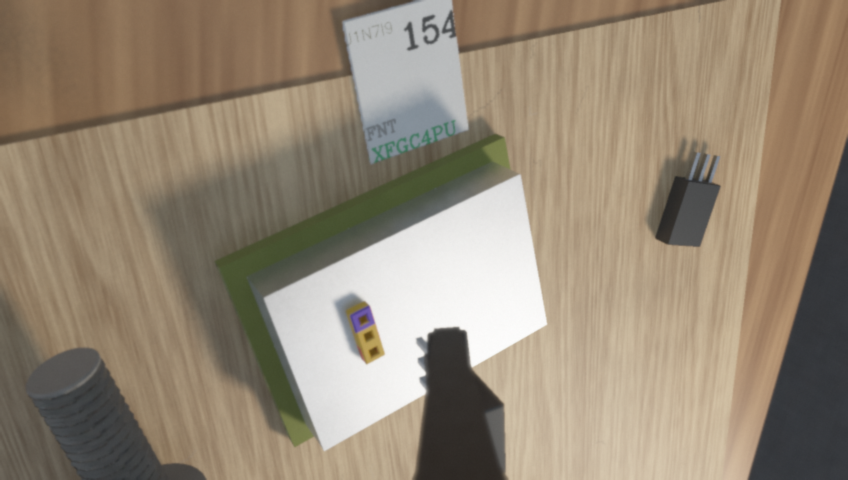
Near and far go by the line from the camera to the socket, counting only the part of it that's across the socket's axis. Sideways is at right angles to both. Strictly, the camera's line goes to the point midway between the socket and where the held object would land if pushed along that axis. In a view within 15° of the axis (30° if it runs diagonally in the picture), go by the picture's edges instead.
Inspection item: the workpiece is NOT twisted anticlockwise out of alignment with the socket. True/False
True
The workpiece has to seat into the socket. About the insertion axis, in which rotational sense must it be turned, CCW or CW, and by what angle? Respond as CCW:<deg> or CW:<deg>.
CCW:10
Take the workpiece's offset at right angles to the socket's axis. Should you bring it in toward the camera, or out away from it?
Out away from it
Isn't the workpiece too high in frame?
Yes
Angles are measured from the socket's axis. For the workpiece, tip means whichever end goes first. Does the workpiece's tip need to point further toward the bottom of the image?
Yes
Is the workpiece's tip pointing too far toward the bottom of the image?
No
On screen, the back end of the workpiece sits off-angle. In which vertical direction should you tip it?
Up
